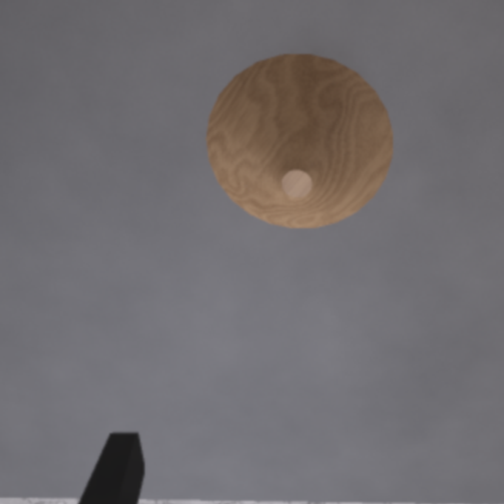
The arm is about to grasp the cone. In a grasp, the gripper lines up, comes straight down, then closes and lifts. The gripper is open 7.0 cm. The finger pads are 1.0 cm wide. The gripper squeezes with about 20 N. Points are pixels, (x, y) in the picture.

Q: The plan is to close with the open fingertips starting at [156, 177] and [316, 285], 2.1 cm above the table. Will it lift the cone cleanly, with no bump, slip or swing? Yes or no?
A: No
